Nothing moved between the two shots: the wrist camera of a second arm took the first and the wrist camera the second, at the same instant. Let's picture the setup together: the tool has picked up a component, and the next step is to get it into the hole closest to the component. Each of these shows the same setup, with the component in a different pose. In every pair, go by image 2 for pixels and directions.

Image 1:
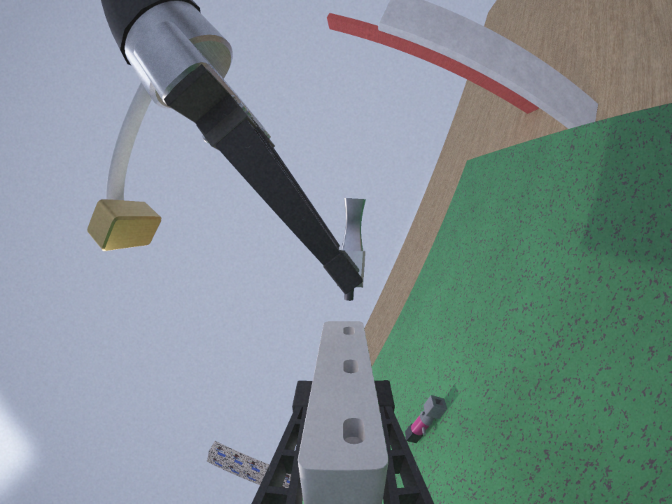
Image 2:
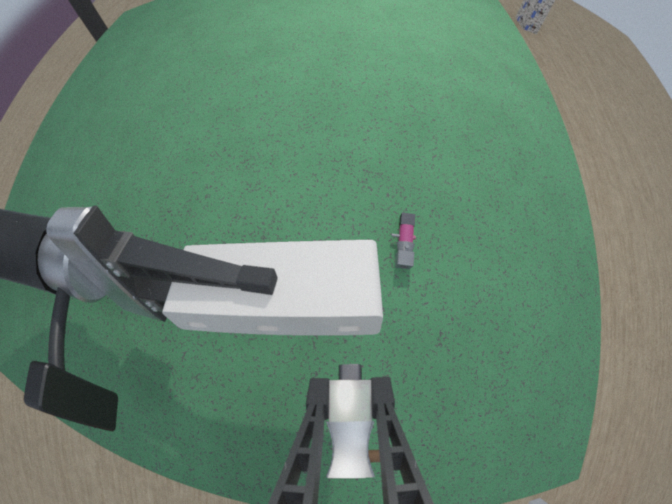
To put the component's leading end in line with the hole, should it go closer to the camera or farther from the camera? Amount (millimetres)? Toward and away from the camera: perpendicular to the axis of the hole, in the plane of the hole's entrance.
farther, 0.2 mm
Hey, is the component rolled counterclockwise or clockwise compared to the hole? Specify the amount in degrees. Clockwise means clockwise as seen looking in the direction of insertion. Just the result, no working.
0°
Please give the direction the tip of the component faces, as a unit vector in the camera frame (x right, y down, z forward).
[0.01, -0.83, 0.55]
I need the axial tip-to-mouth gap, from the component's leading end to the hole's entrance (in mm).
19.5 mm

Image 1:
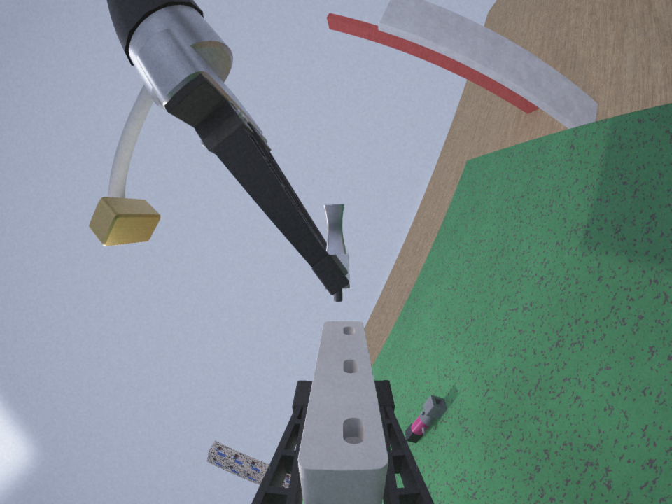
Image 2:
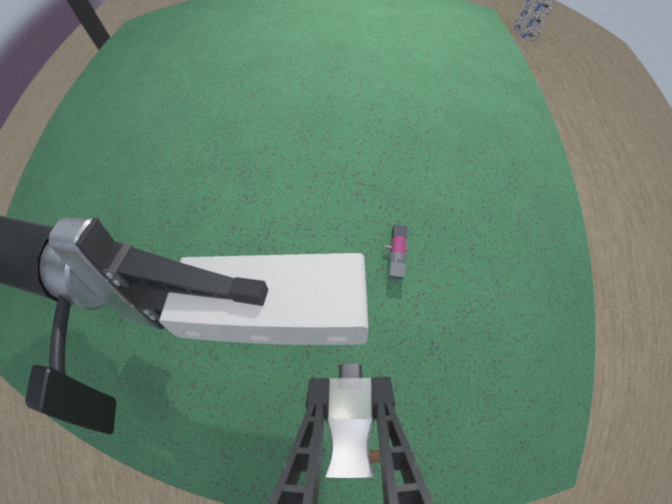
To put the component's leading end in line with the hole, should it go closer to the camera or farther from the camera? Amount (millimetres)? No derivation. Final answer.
farther, 6.3 mm
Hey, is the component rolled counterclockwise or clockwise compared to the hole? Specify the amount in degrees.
0°
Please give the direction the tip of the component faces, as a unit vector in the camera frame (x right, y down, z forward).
[0.02, -0.76, 0.65]
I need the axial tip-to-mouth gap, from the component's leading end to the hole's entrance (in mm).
17.0 mm

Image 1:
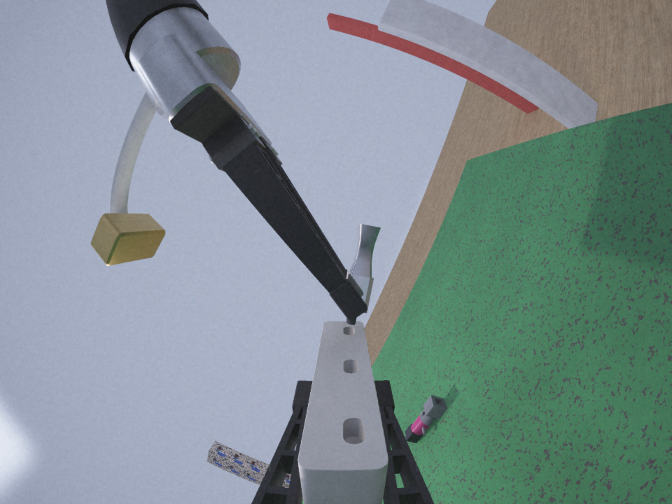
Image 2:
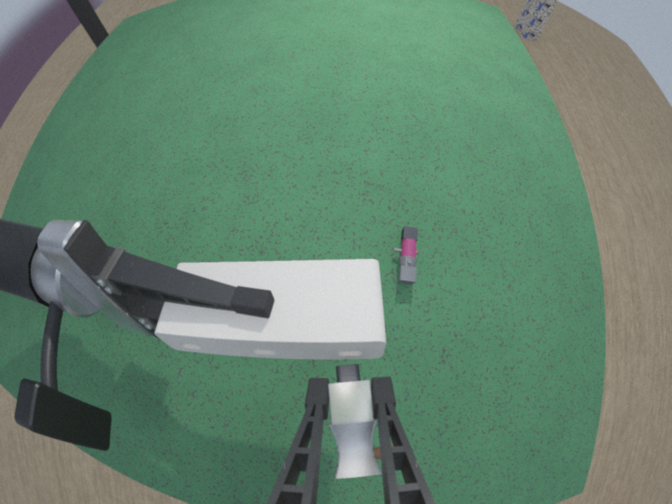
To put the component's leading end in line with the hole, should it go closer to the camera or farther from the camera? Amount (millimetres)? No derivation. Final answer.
closer, 0.9 mm
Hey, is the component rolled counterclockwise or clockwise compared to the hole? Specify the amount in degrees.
0°
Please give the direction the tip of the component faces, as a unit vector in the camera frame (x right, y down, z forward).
[-0.08, -0.88, 0.47]
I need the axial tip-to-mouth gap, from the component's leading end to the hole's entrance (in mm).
5.8 mm

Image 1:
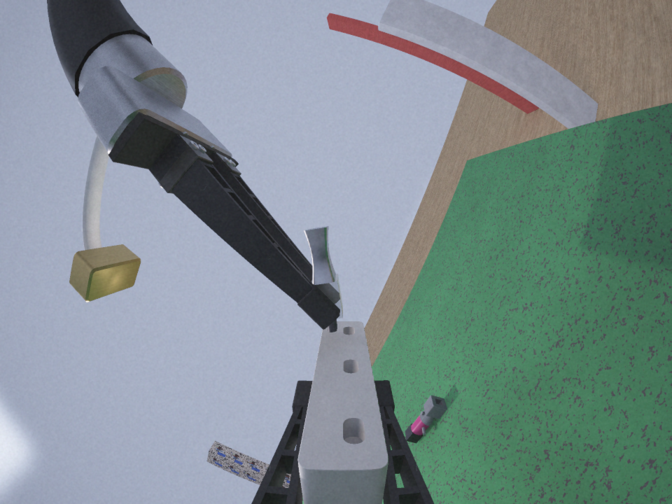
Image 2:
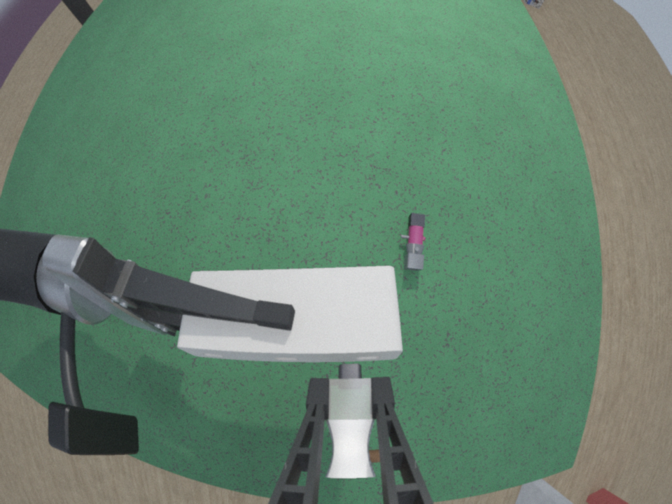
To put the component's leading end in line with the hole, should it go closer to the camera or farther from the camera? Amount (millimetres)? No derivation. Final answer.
farther, 9.3 mm
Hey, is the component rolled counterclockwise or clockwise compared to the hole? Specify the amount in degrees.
0°
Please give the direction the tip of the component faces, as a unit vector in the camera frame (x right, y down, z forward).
[0.01, -0.78, 0.63]
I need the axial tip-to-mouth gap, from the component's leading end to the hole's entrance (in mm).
5.0 mm
